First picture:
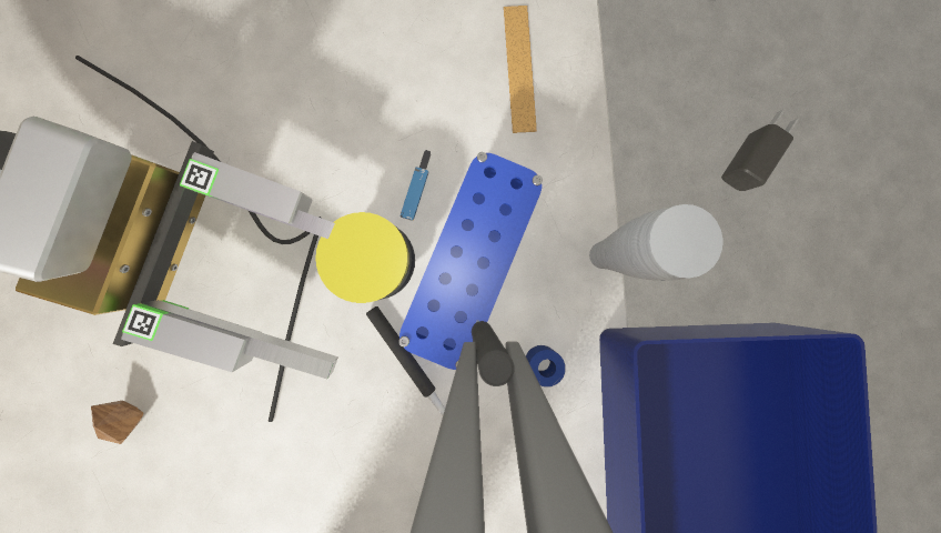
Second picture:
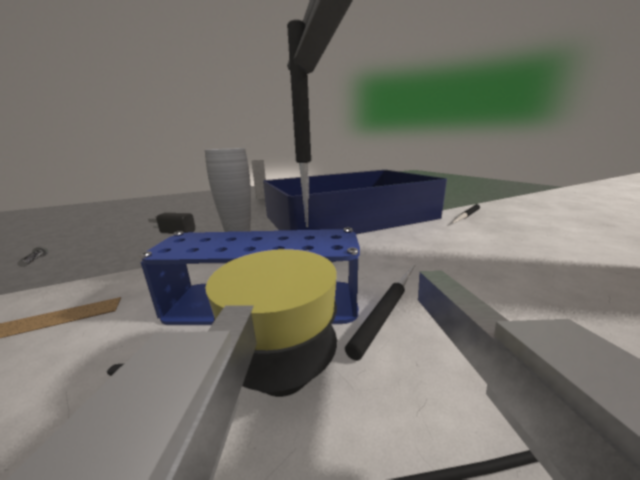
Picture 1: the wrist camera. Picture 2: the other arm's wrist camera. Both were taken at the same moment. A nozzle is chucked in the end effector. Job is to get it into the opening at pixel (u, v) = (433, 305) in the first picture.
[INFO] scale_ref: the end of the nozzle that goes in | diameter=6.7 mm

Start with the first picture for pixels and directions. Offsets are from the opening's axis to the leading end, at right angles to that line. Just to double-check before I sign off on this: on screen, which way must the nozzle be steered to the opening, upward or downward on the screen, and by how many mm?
Upward, 9.5 mm
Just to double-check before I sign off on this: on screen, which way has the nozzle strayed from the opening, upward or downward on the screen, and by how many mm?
Downward, 9.5 mm
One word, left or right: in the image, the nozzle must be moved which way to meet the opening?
left
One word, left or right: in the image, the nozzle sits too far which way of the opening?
right
